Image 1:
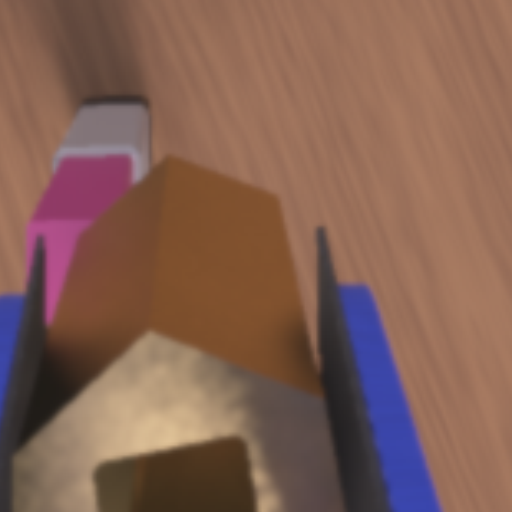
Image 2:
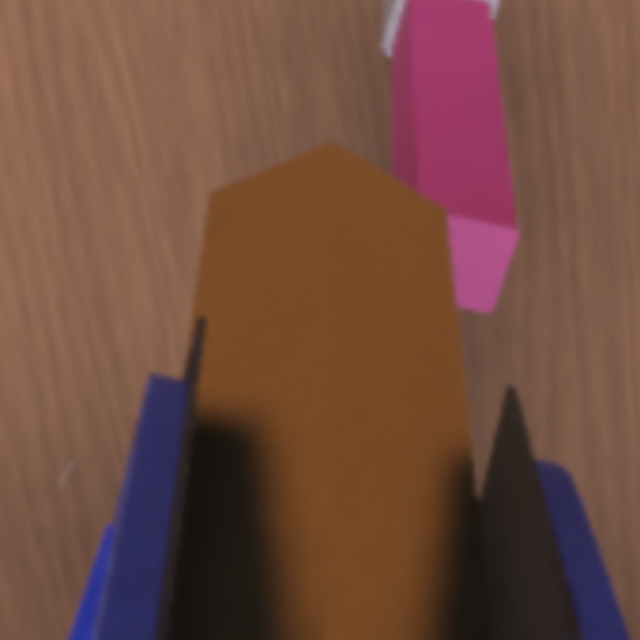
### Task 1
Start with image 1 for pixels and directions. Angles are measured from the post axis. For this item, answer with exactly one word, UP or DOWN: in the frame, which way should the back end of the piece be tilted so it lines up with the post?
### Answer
UP
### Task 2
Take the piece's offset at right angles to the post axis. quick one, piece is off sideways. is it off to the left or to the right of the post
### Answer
to the right
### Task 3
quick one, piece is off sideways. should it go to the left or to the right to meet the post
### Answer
to the left
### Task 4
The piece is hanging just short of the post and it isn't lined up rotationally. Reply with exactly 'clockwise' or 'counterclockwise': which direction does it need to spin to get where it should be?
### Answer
clockwise
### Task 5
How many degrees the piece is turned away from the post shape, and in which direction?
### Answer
9° counterclockwise
